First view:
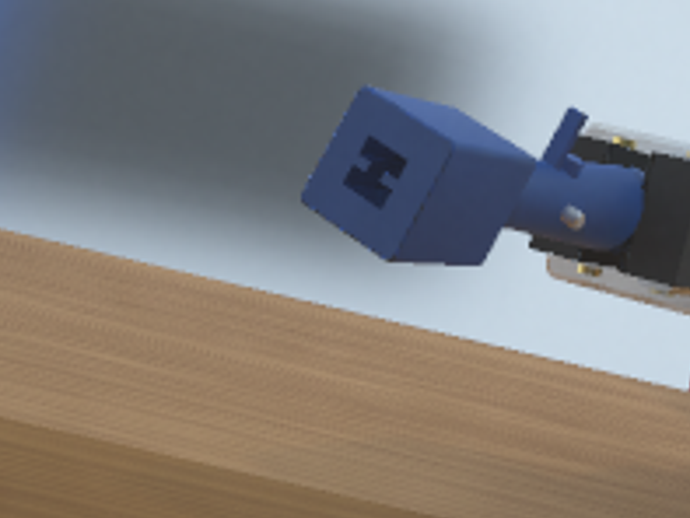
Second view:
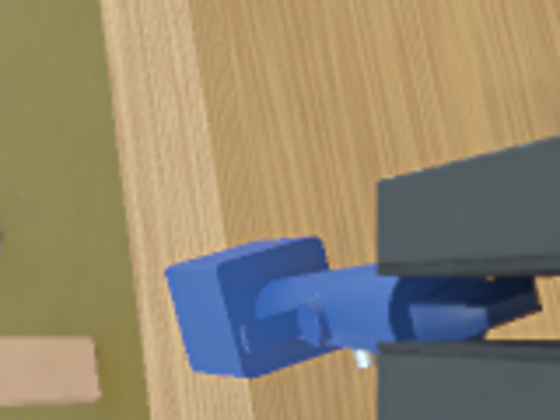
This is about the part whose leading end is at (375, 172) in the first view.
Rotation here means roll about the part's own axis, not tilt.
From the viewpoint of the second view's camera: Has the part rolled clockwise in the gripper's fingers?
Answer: no
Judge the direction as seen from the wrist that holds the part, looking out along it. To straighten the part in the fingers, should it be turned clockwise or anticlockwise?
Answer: clockwise
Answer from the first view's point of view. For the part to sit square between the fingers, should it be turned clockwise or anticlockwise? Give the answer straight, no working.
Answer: anticlockwise
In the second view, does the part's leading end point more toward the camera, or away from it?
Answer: away
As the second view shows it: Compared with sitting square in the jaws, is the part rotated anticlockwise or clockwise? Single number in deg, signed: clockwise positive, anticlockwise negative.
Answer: -16
